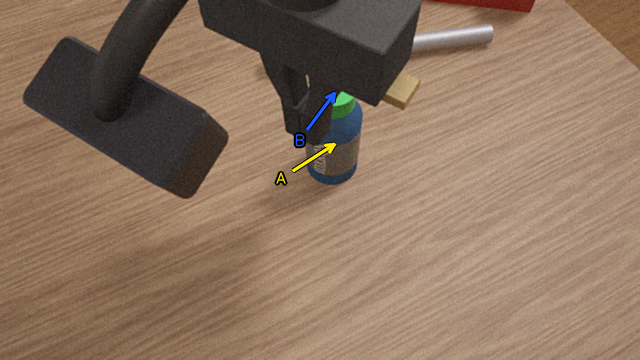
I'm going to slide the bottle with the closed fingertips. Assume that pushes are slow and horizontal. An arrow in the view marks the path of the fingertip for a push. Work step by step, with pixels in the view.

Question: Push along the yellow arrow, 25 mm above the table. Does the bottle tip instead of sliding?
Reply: Center of mass: [332, 133]
Path: [293, 170] to [334, 144]
The push is 25 mm up, and the edge of the base is 20 mm past the center of mass.
Tipping takes table friction over about 0.8, and most tables have less.
Answer: No.
